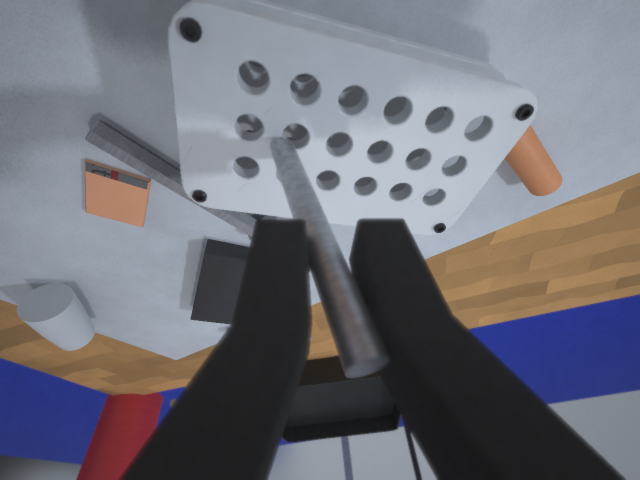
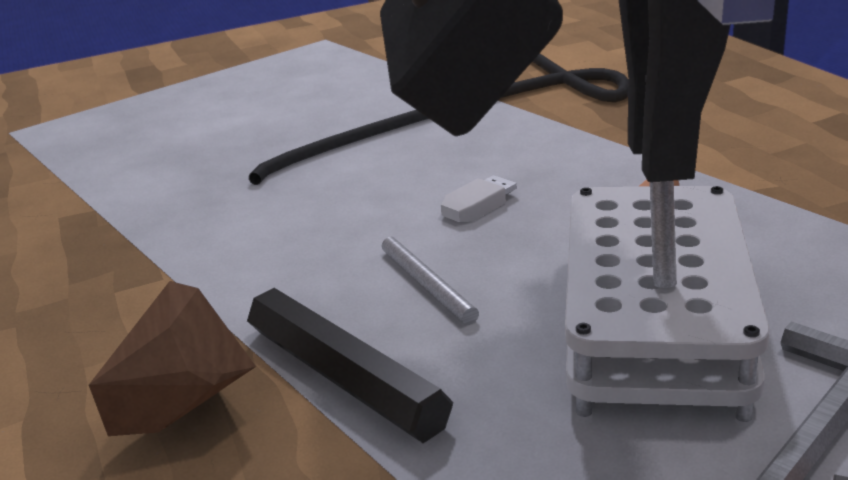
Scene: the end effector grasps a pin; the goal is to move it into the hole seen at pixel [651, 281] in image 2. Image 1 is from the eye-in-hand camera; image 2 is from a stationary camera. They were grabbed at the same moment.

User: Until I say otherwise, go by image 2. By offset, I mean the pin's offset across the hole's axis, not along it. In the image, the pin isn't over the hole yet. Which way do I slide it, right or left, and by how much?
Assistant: Left, 4.2 mm

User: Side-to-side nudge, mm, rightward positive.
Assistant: -4.2 mm

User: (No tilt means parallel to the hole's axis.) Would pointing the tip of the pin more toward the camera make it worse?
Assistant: Yes

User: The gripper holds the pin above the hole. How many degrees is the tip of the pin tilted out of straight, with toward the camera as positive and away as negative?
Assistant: +11°

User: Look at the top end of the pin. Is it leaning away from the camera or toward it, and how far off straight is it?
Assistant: Away from the camera, 11 degrees

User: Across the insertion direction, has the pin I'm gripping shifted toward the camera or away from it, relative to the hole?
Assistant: It has shifted toward the camera.

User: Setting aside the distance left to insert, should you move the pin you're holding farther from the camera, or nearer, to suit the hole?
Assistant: Farther

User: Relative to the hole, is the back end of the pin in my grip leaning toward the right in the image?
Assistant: No

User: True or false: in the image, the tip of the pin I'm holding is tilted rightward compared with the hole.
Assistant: True
